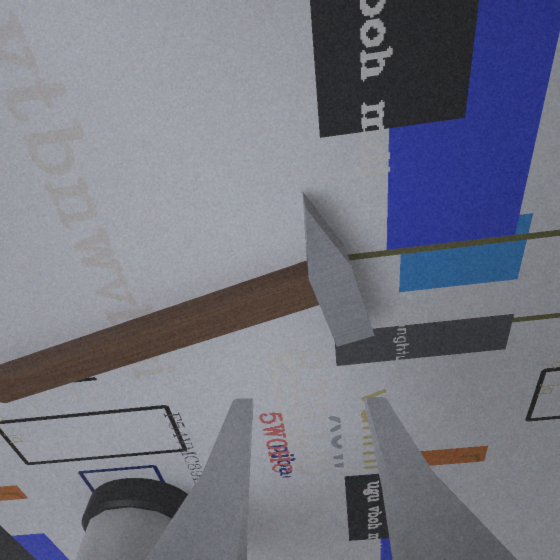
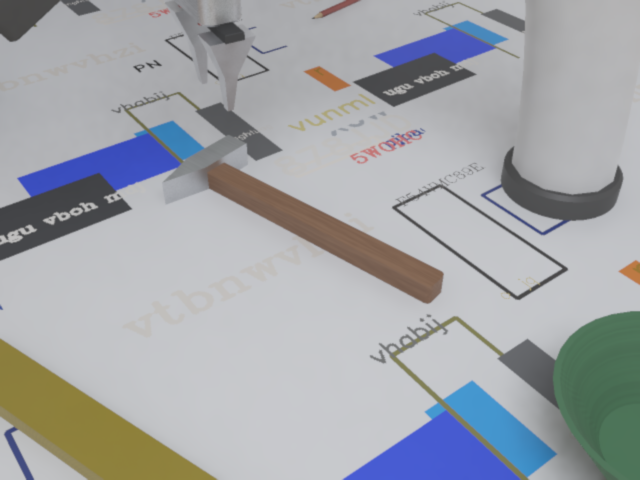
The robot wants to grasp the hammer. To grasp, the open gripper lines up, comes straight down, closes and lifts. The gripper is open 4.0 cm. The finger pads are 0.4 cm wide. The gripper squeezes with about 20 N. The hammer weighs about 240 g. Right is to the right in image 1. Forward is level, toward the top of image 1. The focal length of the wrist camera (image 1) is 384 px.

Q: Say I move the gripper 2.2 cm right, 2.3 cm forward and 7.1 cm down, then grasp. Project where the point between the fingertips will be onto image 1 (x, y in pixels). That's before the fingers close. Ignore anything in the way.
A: (345, 249)

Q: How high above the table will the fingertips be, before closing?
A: 1.0 cm

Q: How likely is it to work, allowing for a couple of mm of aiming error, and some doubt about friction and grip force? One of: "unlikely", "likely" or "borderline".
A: borderline
